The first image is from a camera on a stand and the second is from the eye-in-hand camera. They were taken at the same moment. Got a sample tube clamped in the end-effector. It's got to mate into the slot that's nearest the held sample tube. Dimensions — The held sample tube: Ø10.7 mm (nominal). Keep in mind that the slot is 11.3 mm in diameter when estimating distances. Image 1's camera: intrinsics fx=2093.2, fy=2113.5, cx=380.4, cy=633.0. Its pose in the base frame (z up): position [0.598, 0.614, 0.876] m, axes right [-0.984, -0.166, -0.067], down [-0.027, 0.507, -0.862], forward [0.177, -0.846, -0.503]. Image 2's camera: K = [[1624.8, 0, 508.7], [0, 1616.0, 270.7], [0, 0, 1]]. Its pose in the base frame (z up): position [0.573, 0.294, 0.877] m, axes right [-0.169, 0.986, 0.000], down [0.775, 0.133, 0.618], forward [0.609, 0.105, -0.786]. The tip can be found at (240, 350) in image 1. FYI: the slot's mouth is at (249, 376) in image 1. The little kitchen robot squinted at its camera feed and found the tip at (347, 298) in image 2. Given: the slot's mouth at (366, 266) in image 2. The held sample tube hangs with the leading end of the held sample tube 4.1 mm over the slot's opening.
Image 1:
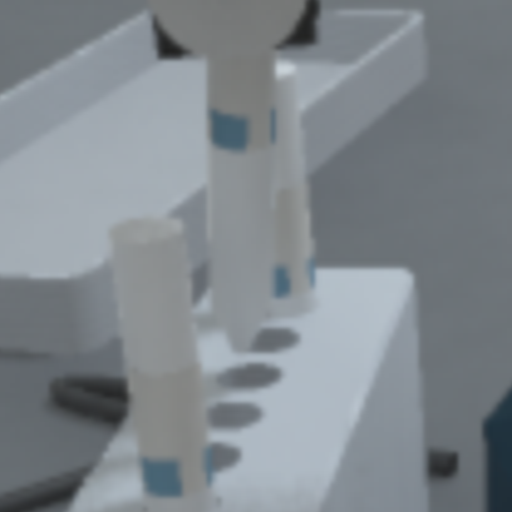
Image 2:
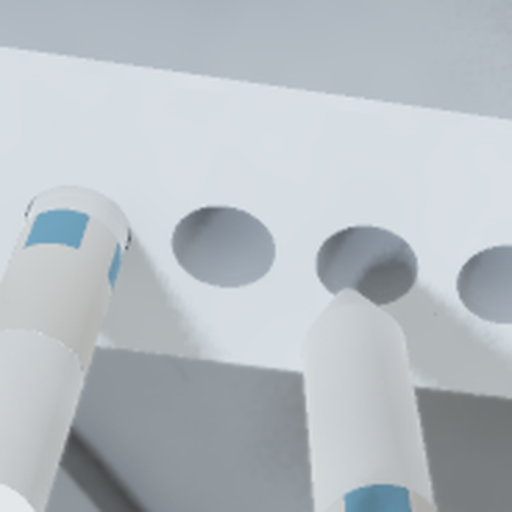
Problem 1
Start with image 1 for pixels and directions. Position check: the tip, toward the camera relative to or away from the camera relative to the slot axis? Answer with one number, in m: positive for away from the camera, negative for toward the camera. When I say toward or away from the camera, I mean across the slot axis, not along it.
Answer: 0.0020

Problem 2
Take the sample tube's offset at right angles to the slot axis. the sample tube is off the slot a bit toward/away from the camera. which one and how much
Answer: away, 2.0 mm

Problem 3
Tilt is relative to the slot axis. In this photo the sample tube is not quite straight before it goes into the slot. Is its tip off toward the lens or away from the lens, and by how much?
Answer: Away from the lens, 9°

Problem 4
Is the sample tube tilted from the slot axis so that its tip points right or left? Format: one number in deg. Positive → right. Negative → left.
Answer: -6

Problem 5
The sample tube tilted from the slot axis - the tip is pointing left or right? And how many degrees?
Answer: Left, 6°
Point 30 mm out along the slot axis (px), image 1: (231, 203)
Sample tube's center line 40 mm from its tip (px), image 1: (241, 127)
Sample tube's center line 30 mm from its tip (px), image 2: (370, 471)
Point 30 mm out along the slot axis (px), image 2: (345, 460)
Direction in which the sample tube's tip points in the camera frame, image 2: [-0.15, -0.52, 0.84]
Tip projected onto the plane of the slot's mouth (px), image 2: (350, 275)
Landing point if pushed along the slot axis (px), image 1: (243, 372)

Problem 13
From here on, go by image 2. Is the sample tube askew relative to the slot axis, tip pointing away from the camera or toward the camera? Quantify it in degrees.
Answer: Away, 8°

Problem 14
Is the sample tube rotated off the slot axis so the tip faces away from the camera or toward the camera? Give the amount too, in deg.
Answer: Away, 8°

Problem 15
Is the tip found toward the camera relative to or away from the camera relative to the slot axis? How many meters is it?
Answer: Away, 0.0015 m
